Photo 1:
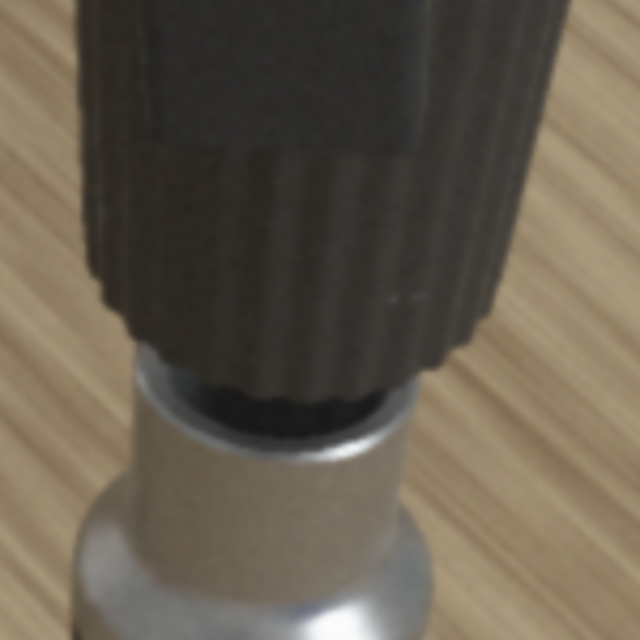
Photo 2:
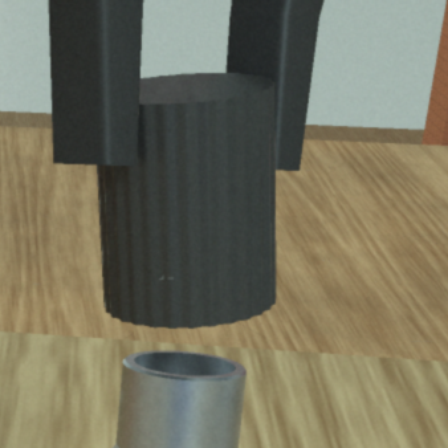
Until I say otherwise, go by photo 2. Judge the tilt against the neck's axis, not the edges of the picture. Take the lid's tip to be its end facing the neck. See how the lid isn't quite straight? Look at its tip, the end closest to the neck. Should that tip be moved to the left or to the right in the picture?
Left
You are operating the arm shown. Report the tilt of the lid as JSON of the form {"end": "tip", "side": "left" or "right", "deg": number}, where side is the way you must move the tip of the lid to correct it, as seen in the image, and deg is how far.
{"end": "tip", "side": "left", "deg": 6.9}
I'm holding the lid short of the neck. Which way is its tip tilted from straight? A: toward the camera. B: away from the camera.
B
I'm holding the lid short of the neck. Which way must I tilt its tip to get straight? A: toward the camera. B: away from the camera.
A
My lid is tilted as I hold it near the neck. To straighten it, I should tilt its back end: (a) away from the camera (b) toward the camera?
a
